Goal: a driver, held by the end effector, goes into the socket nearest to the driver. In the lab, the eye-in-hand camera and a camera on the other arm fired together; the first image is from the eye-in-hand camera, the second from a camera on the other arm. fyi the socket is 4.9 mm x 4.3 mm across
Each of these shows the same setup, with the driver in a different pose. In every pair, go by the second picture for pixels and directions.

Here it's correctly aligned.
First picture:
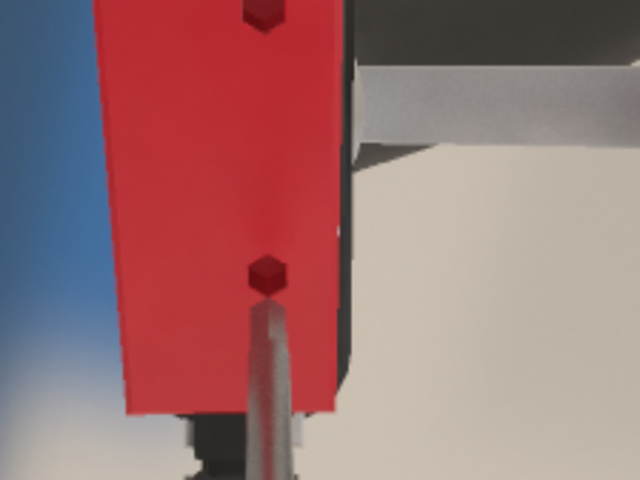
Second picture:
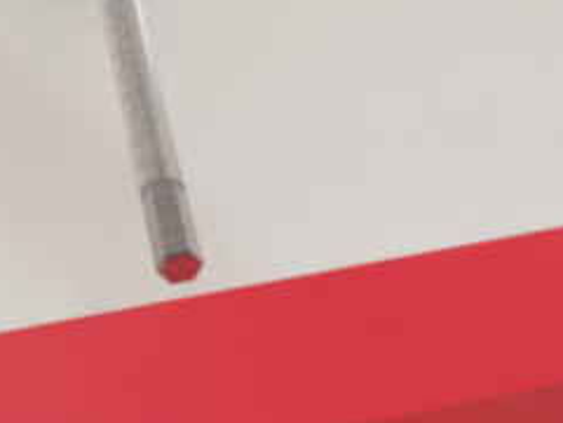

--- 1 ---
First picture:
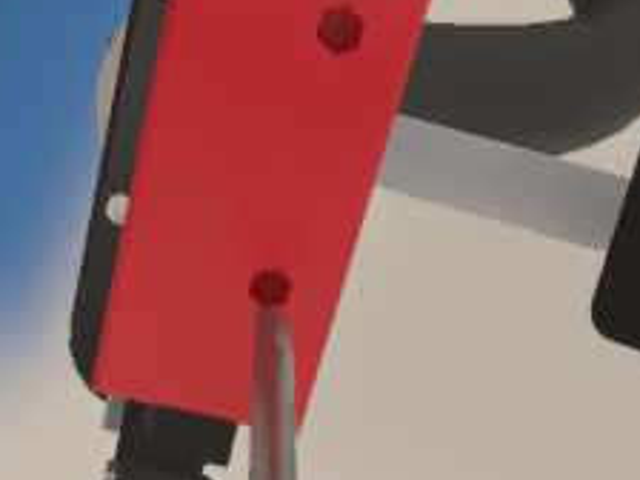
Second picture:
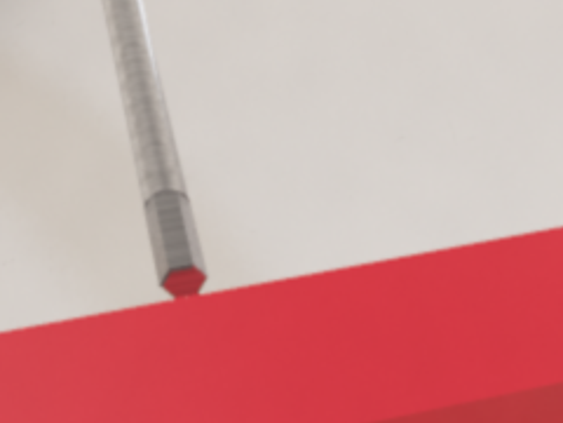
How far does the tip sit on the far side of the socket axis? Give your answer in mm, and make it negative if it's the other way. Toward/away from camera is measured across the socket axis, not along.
-0.1
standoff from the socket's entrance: 8.4 mm

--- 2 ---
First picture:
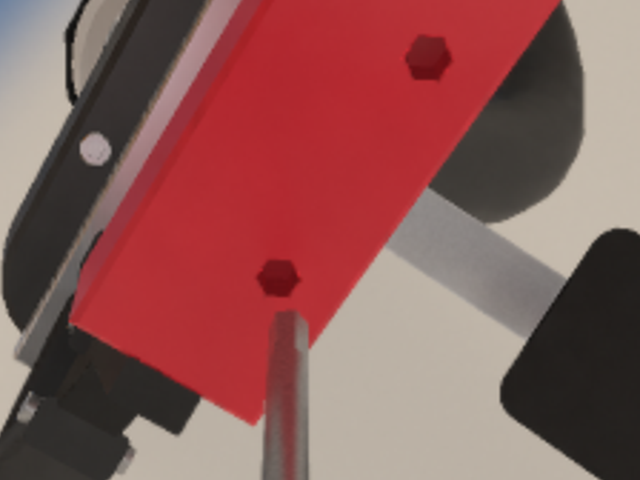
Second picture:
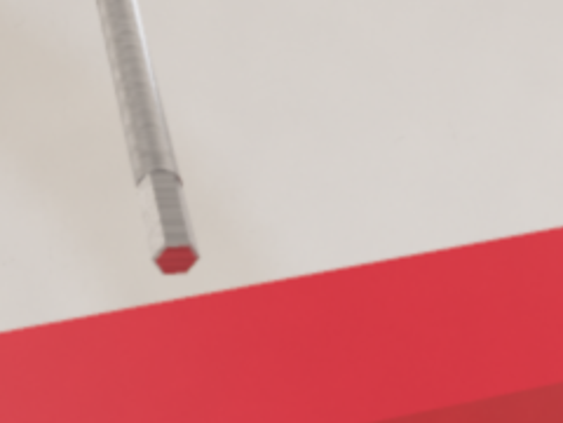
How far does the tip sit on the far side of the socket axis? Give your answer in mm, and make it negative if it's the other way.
-1.4
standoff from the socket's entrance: 10.1 mm

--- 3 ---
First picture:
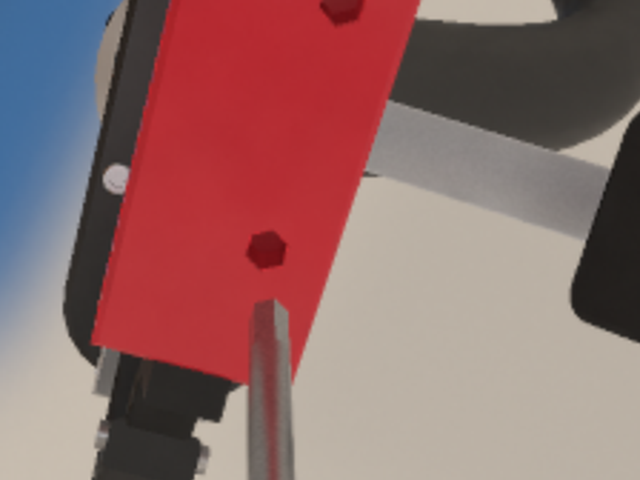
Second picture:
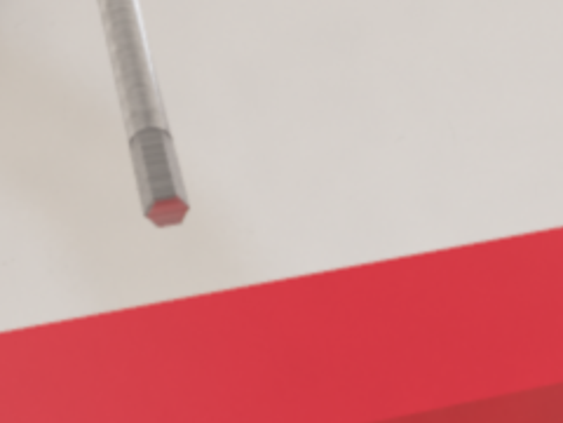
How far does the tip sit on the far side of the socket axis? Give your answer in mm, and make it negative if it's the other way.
-0.1
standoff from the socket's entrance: 17.6 mm
